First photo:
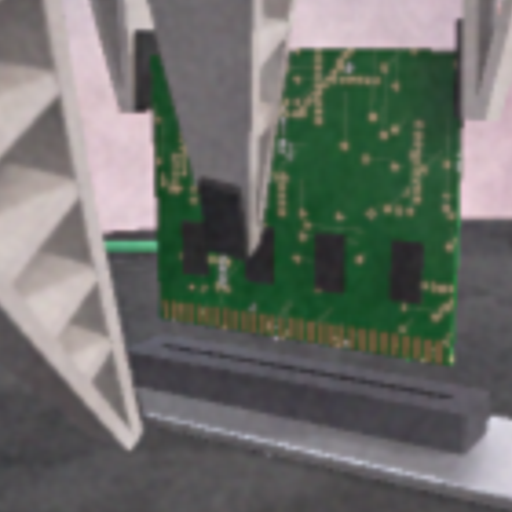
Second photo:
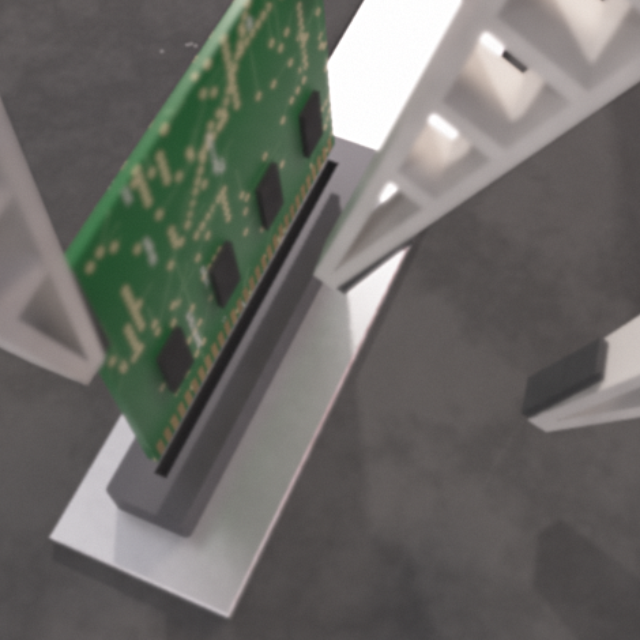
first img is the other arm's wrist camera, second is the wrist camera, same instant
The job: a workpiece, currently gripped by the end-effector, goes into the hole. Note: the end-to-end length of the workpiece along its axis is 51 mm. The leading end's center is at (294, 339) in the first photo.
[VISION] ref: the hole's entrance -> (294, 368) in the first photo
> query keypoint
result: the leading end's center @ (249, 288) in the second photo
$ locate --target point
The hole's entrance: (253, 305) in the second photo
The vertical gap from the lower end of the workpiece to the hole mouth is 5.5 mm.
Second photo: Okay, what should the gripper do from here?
It's lined up and straight, so guide it straight in.
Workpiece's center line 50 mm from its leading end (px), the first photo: (293, 54)
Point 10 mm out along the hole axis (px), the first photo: (293, 315)
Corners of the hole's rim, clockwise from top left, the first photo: (161, 347), (168, 344), (450, 395), (445, 399)
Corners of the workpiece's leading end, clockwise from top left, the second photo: (324, 145), (332, 148), (161, 457), (151, 452)
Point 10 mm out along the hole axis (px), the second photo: (246, 273)
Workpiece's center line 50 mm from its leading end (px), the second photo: (197, 73)
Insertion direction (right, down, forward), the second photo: [0.00, 0.51, 0.86]
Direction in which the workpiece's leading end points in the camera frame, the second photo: [0.00, 0.51, 0.86]
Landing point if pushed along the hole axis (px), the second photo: (253, 305)
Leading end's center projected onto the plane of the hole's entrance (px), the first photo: (294, 368)
